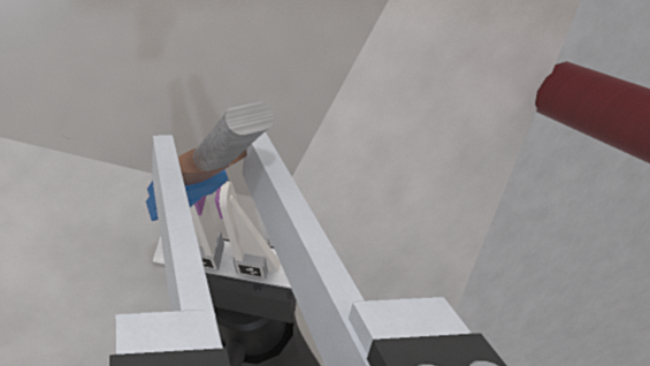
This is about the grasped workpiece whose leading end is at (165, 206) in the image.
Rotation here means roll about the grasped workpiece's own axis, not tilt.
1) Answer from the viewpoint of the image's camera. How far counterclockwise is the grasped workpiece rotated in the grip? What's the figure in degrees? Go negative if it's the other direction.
14
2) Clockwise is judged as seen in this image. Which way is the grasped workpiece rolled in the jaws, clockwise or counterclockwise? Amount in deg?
Counterclockwise, 14°
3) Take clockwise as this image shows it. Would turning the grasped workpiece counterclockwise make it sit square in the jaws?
No
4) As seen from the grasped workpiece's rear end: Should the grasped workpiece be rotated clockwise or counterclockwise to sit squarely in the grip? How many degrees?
Clockwise, 14°
